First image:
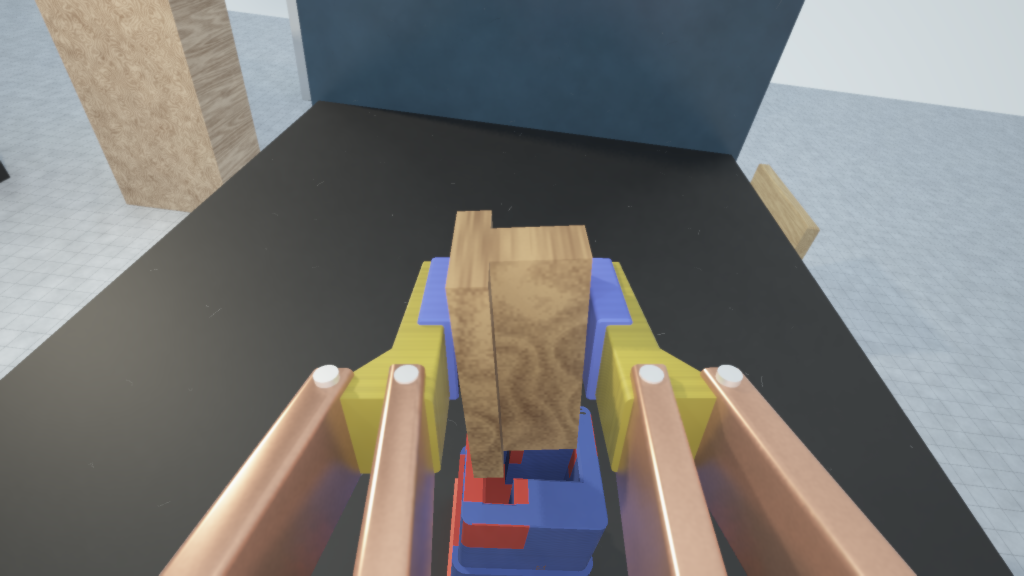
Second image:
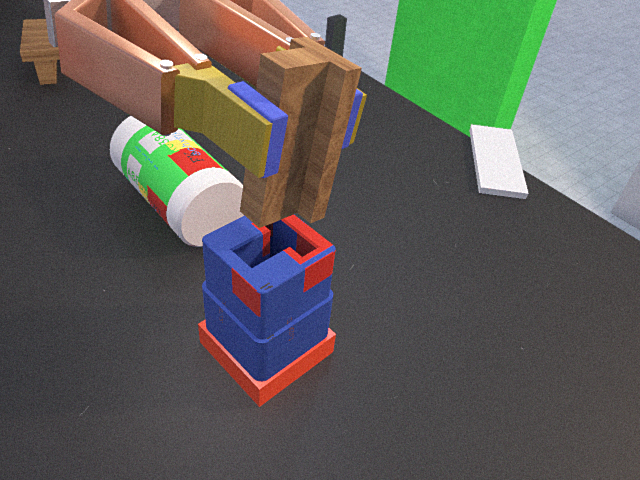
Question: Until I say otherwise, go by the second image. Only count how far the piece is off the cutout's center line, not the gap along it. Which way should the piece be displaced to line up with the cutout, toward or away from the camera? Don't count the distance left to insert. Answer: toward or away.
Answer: toward
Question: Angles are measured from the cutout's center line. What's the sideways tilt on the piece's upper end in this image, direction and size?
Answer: Right, 7.0°
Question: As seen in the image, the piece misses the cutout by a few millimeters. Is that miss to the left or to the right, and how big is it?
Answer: To the right, 3 mm
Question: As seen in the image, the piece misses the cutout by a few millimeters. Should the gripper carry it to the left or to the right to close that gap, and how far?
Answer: To the left, 3 mm
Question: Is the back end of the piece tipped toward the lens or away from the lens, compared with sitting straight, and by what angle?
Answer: Away from the lens, 4.2°
